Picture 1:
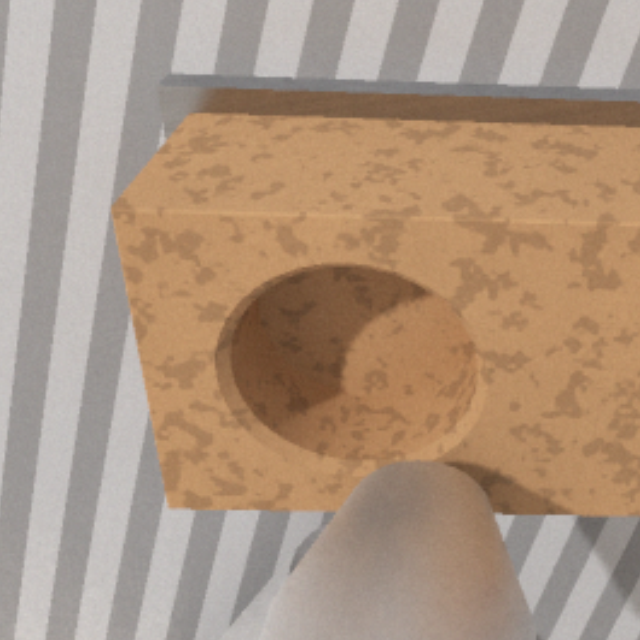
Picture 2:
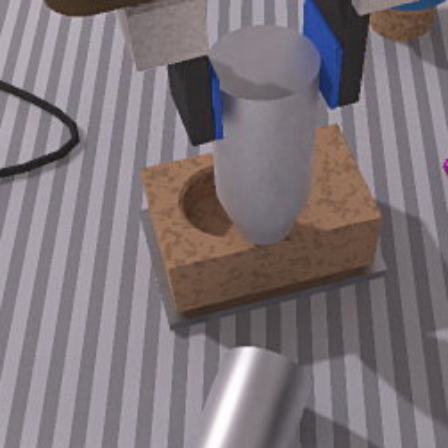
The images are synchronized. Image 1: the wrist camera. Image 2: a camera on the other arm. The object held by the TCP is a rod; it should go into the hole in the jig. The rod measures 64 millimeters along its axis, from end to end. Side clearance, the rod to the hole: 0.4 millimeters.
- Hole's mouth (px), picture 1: (352, 376)
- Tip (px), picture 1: (420, 514)
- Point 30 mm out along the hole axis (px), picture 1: (294, 584)
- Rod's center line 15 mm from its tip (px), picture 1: (404, 617)
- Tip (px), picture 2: (264, 223)
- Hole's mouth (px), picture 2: (226, 199)
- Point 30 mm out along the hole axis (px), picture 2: (221, 135)
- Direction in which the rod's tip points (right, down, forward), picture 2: [0.04, 0.53, 0.85]
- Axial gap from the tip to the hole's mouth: 5.0 mm
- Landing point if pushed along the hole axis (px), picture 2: (264, 232)
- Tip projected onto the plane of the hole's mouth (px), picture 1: (424, 485)

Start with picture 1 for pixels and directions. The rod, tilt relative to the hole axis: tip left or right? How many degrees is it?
0°

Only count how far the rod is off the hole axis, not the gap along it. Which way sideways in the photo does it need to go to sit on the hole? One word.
left

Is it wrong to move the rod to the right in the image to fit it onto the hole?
Yes

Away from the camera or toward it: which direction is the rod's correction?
Toward the camera.

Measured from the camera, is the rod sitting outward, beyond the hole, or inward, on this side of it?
Outward

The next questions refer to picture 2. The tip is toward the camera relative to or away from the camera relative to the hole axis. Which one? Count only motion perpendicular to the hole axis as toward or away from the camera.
Toward

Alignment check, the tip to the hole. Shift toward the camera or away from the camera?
Away
